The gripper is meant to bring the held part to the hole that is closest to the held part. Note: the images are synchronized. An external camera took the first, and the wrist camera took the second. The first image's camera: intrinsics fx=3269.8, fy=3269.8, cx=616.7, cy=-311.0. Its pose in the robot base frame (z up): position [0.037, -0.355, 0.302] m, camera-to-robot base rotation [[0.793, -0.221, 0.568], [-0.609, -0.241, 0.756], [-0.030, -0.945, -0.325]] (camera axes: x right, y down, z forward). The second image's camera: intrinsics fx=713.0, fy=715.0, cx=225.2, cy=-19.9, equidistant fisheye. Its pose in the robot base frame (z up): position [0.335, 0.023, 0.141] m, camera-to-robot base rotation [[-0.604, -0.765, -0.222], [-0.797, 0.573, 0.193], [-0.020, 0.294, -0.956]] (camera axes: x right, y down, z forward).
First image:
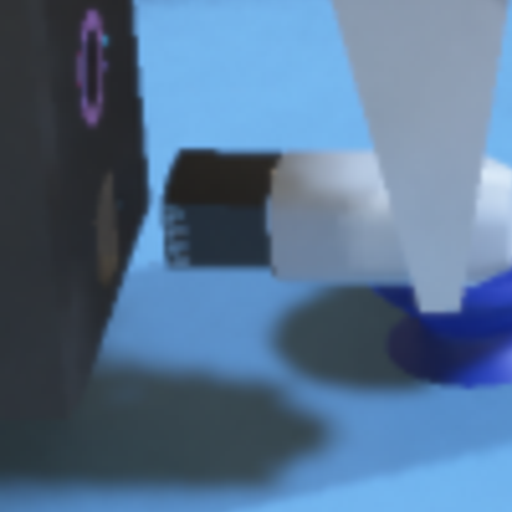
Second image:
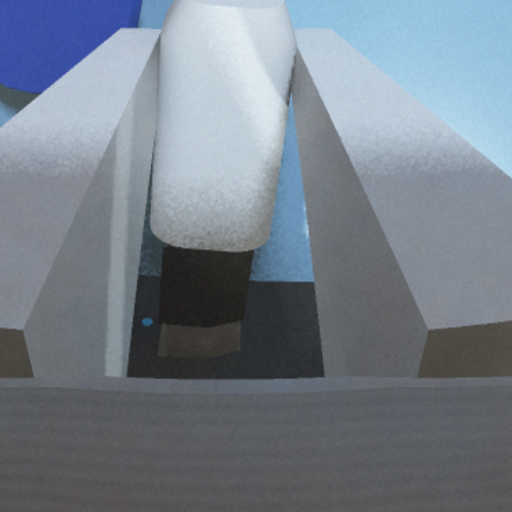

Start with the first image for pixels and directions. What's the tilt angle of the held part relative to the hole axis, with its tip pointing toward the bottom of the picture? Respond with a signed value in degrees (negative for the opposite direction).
-1
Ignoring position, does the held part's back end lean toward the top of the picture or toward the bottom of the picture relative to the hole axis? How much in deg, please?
down, 1°
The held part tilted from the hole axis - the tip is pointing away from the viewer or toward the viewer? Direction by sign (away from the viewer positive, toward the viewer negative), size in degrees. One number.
3
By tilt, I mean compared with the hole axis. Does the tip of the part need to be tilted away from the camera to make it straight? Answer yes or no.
no
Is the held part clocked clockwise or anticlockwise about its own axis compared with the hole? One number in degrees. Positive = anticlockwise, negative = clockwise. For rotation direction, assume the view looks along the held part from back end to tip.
1
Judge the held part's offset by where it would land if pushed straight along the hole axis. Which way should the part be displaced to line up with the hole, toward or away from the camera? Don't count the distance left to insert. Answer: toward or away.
away
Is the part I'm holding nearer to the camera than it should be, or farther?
It's nearer than it should be.
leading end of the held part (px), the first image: (172, 214)
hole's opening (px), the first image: (106, 232)
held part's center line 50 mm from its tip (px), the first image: (469, 219)
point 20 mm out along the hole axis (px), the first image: (225, 231)
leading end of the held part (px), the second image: (202, 295)
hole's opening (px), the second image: (201, 326)
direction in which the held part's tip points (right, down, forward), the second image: [-0.09, 0.95, 0.29]
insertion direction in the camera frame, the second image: [-0.04, 0.95, 0.29]
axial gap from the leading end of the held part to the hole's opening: 11.3 mm
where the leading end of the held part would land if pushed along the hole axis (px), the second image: (201, 338)
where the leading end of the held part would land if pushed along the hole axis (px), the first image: (105, 215)
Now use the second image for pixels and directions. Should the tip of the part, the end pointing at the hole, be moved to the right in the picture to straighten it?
Yes
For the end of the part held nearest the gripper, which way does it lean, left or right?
right
